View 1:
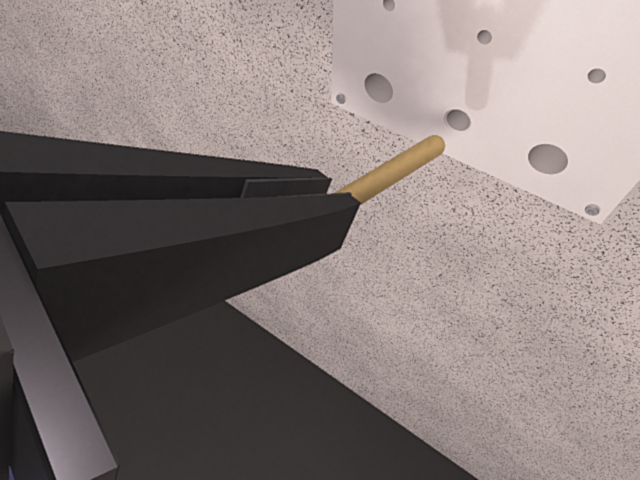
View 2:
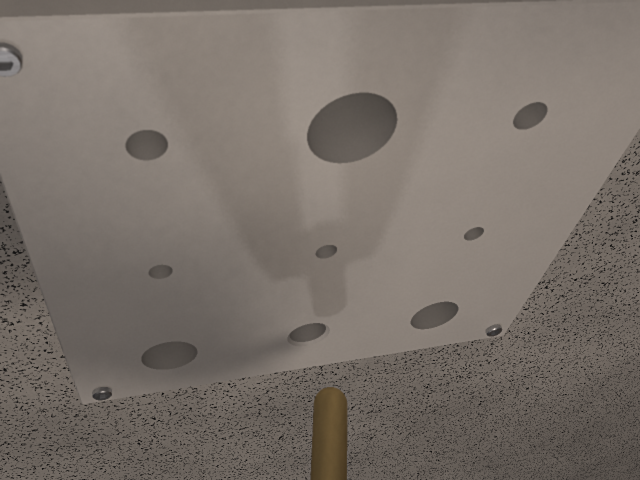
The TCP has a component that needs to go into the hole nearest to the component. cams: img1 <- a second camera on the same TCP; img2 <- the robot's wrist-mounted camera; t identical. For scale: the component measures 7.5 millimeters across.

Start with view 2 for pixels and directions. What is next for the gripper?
Tilt the component's tail end 14.8 degrees to the right and 7.4 degrees further from the camera, pivoting on its tip. Shift the component 1.7 mm to the left and 3.4 mm further from the camera. Then push it straight in.
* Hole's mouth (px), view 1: (457, 121)
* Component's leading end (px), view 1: (441, 141)
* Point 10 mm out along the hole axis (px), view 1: (445, 137)
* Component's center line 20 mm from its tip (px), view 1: (399, 167)
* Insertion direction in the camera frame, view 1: [0.57, -0.68, 0.46]
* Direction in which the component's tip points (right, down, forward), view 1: [0.78, -0.49, 0.39]
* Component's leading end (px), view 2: (330, 389)
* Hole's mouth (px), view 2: (308, 334)
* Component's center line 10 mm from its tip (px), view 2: (329, 430)
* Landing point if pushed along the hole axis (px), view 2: (313, 326)
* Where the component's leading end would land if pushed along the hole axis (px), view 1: (462, 114)
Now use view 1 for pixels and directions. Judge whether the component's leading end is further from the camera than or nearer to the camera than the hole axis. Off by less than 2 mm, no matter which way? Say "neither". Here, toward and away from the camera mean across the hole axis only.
Nearer
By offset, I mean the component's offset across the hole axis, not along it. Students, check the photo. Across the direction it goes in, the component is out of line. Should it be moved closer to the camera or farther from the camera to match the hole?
Farther
